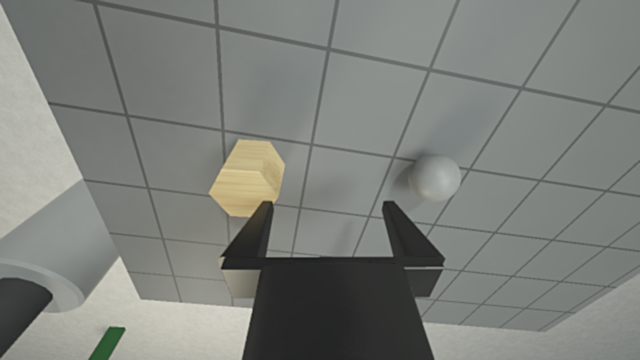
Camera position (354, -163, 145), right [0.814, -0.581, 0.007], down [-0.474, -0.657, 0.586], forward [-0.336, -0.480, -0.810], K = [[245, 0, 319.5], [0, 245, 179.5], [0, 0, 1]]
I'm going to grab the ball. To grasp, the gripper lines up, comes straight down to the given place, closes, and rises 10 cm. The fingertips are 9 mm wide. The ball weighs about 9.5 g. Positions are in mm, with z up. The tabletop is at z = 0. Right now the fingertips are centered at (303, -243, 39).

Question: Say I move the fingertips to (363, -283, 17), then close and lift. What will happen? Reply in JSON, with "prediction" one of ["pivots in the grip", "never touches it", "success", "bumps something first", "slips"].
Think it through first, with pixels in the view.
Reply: Open fingertips: (388, 179) and (485, 179)
Their height above the table: 17 mm
Way in: clear.
The fingers overlap it by 15 mm from their tips.
Width at the pads: 30 mm
Once gripped, the pads press on it about 10° from head-on.
Weight: about 9.5 g
Center of mass: (433, 177), 1 mm horizontally from the middle of where it's gripped
The pads can hold that.
Answer: {"prediction": "success"}

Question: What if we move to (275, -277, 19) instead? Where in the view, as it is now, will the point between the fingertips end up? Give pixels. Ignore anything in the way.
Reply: (321, 231)

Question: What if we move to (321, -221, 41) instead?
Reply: (332, 165)

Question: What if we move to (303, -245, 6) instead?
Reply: (327, 174)

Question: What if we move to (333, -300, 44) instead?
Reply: (418, 245)

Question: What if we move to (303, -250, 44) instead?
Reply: (334, 218)

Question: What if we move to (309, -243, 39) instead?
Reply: (335, 201)

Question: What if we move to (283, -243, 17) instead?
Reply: (302, 197)
